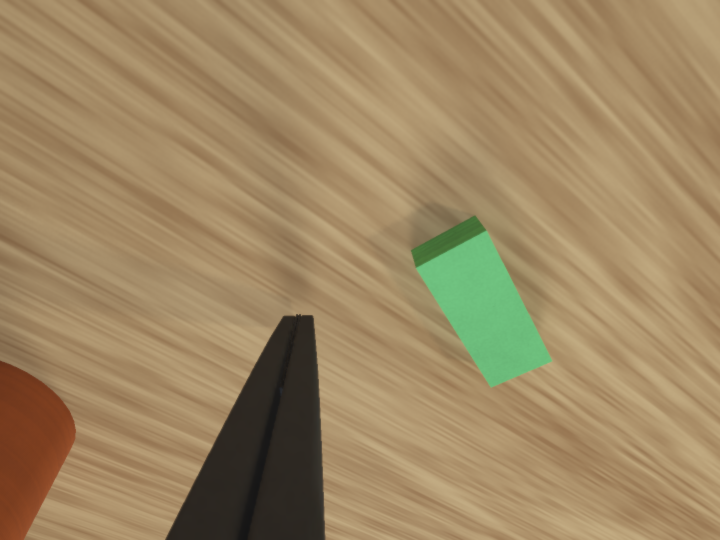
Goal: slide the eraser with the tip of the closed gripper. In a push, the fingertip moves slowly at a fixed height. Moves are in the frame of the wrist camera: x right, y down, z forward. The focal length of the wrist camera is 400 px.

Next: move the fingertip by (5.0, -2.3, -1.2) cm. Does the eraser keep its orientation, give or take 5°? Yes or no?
No

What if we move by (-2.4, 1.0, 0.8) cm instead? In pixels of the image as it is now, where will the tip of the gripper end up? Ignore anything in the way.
(230, 354)
